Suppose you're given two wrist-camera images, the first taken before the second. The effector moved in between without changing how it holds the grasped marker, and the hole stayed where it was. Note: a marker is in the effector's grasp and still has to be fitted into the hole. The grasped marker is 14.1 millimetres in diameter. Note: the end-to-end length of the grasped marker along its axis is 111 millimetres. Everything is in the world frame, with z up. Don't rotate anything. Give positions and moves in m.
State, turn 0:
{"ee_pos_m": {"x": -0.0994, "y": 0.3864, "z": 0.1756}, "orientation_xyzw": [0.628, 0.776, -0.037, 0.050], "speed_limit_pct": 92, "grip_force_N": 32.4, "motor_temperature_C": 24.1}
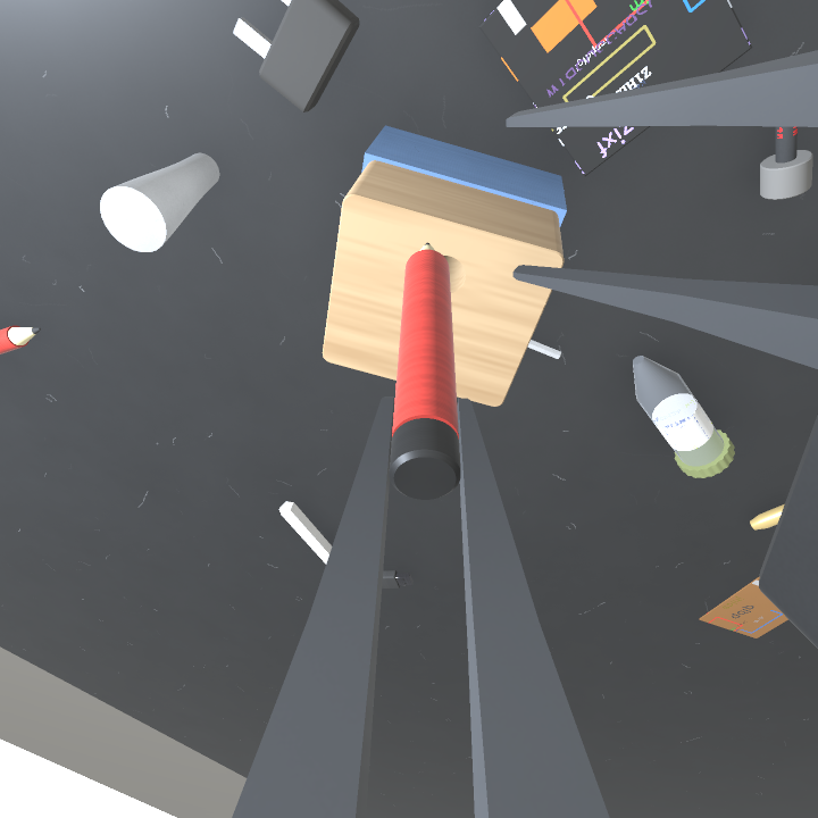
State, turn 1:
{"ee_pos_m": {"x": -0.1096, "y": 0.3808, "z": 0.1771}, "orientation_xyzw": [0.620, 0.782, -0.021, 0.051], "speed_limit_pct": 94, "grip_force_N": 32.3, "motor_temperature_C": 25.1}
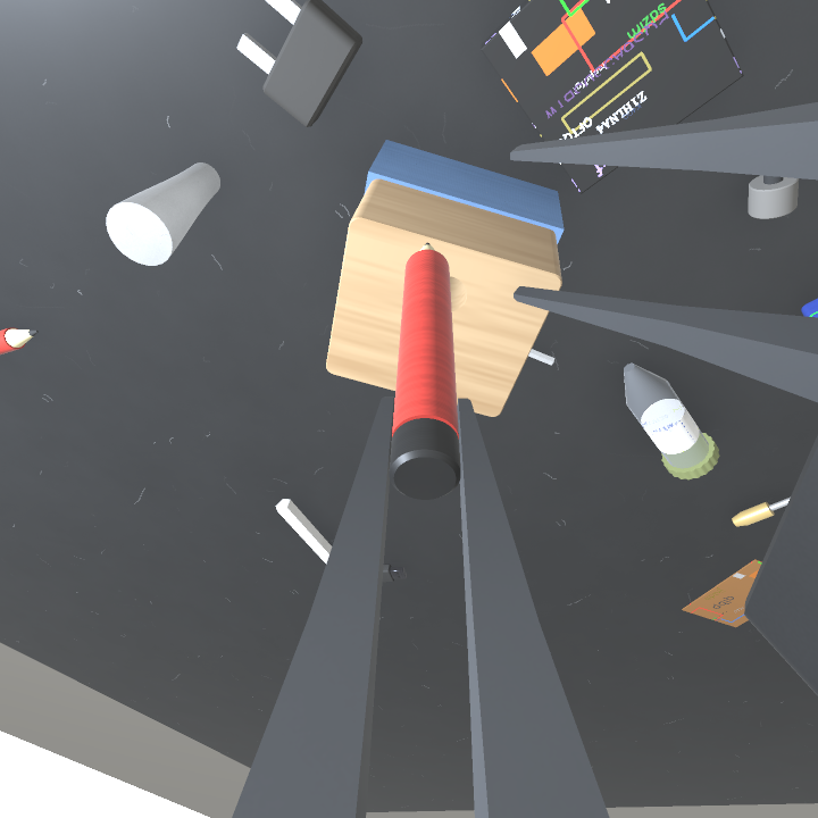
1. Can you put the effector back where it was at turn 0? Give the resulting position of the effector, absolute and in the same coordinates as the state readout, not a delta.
{"x": -0.0994, "y": 0.3864, "z": 0.1756}
